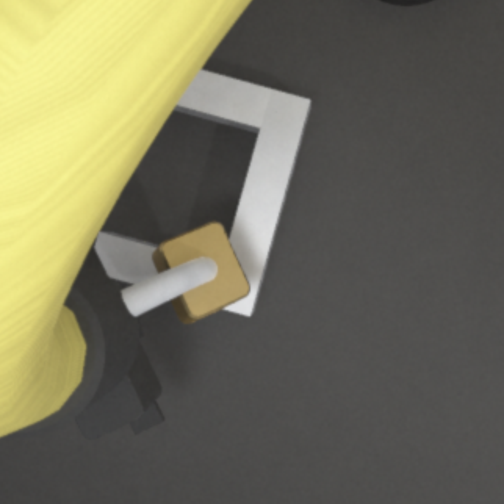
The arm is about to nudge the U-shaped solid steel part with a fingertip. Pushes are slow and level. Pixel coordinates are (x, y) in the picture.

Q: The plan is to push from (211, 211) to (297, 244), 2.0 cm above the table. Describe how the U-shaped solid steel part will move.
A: It slides, and turns counterclockwise by about 15° (seen from above).
